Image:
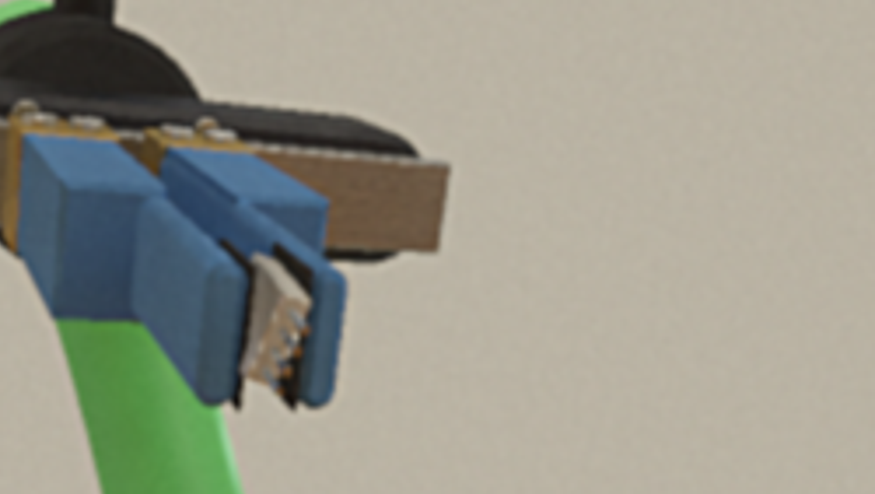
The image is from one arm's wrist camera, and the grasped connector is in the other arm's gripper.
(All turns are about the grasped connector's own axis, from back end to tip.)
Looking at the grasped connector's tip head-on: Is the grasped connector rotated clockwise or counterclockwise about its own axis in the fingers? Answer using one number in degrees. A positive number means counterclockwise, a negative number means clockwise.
-16

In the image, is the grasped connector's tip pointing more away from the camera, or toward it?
Toward
